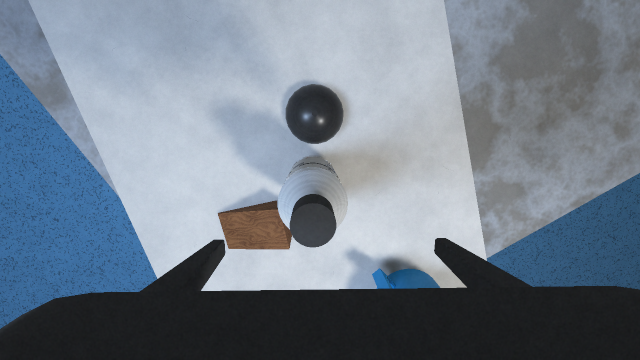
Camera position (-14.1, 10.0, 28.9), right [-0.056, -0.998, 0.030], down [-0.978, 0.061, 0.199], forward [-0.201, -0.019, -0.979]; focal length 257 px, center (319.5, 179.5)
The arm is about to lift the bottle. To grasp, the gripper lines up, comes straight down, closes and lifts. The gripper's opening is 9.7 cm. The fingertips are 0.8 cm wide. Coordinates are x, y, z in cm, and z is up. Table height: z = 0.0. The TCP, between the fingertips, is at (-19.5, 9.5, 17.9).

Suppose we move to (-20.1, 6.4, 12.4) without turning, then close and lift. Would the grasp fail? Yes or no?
Yes
